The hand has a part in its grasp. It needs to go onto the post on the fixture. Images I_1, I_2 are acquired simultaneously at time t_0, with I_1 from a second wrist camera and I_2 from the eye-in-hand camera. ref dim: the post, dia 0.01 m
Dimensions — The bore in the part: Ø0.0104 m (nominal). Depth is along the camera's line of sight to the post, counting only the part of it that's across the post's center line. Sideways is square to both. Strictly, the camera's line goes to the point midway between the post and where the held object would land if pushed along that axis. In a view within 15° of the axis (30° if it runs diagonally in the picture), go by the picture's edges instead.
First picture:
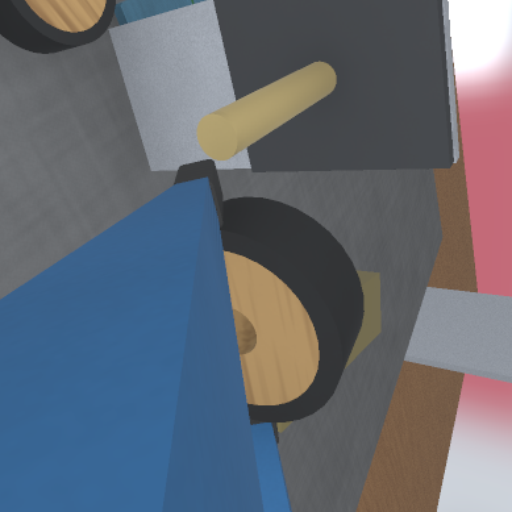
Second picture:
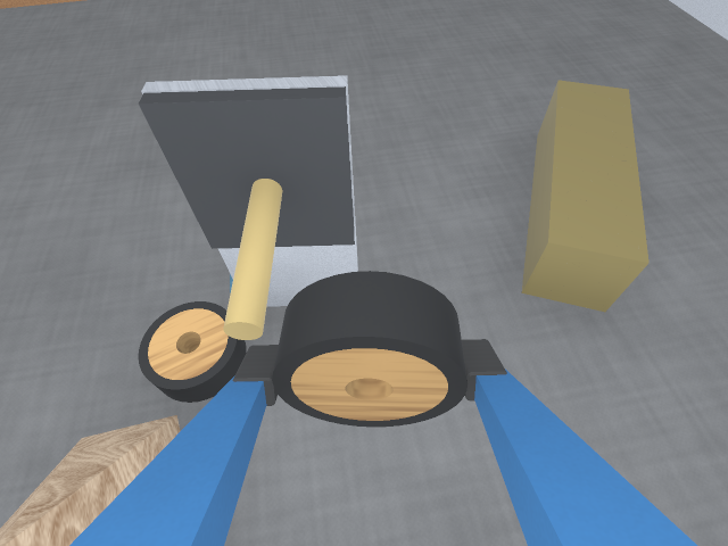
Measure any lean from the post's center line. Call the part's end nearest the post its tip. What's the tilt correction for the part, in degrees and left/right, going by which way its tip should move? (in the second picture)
4° left
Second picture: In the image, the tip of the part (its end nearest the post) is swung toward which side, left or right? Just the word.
right
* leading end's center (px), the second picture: (370, 326)
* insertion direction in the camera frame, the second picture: [-0.02, -0.81, 0.58]
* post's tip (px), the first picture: (216, 137)
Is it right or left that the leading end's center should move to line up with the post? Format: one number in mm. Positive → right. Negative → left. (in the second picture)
-31.6
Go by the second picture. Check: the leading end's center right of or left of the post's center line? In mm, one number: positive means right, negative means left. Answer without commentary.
31.6
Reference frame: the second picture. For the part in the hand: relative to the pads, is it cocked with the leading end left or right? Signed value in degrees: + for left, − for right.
-3
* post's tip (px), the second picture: (243, 331)
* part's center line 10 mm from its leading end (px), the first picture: (246, 311)
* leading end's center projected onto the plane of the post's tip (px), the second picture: (370, 317)
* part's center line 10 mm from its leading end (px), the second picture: (369, 362)
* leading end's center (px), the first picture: (266, 286)
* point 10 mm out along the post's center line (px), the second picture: (237, 368)
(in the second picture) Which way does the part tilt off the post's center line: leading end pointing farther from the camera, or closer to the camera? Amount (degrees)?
5° farther
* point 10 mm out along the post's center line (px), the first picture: (187, 154)
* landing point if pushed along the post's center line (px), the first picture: (271, 279)
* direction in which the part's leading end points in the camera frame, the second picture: [0.03, -0.75, 0.66]
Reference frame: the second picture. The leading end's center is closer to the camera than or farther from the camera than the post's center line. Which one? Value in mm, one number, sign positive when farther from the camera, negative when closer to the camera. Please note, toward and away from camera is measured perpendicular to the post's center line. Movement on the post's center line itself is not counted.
-11.0
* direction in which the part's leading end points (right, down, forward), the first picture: [0.47, -0.36, 0.81]
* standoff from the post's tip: 2.5 mm
